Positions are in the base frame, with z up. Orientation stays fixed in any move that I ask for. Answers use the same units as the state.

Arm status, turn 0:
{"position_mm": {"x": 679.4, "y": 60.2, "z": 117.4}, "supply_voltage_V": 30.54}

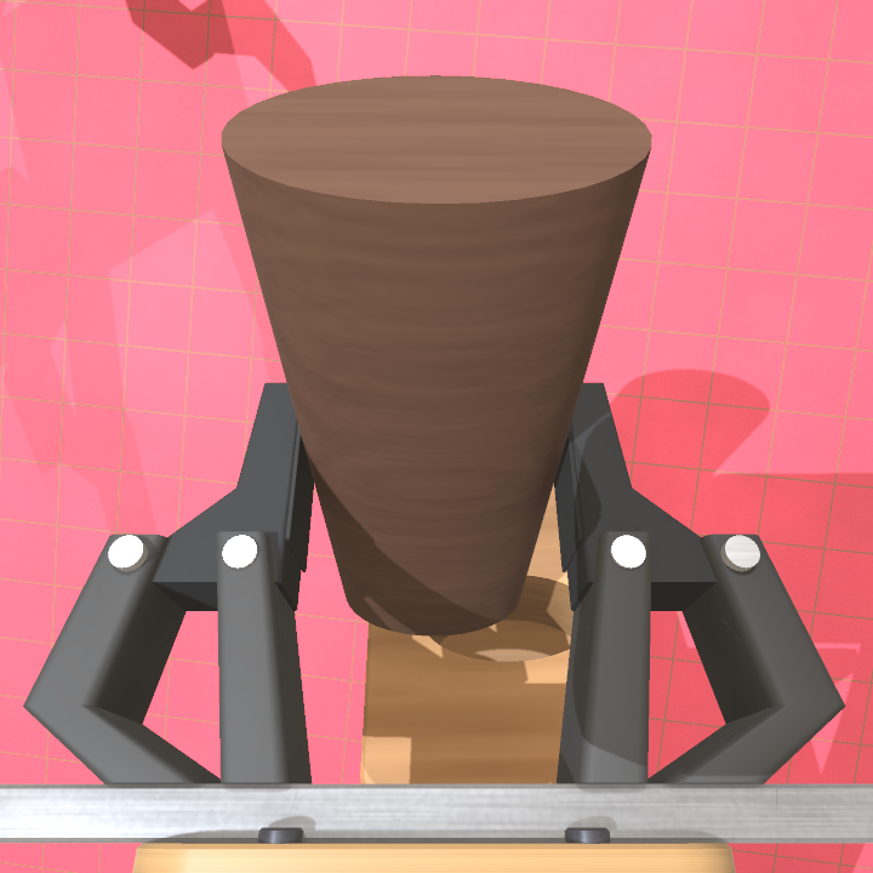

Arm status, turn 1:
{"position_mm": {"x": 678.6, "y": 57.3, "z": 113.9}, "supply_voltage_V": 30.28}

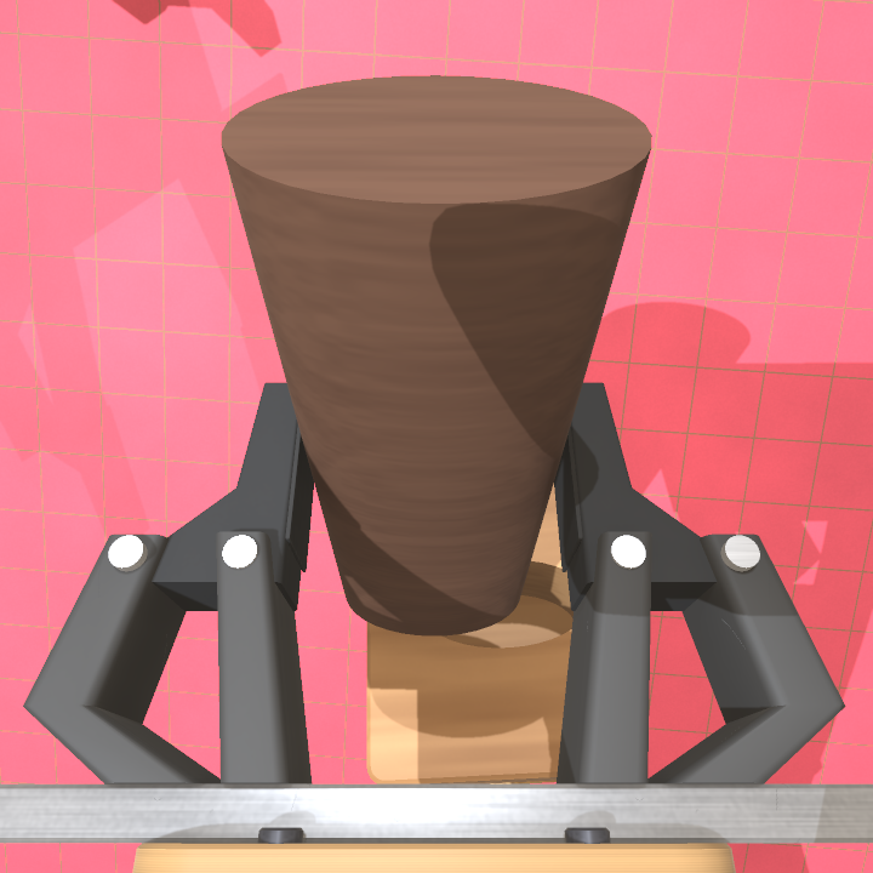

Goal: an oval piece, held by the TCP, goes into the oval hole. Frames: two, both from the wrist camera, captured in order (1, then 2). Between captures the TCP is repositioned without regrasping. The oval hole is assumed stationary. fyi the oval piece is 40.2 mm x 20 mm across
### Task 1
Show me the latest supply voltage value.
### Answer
30.28 V

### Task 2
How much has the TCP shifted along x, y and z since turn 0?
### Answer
{"x": -0.8, "y": -2.9, "z": -3.5}

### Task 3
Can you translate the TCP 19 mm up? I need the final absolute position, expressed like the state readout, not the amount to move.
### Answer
{"x": 678.6, "y": 57.3, "z": 132.9}
